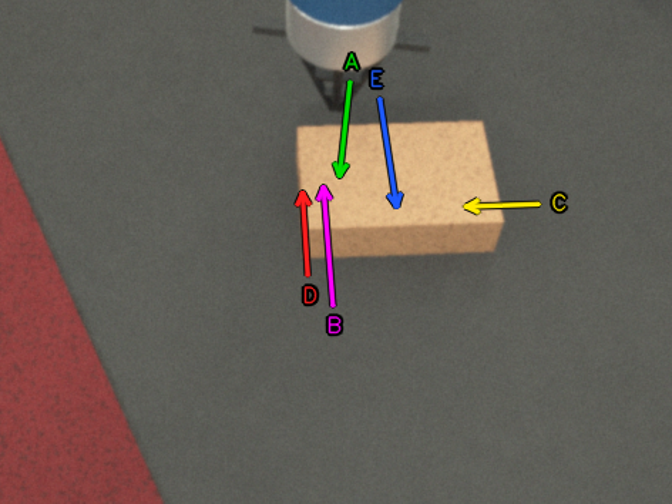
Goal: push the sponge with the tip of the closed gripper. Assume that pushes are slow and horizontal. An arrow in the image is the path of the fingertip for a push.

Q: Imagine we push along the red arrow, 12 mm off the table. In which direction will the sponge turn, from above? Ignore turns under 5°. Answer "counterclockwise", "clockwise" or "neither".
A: clockwise
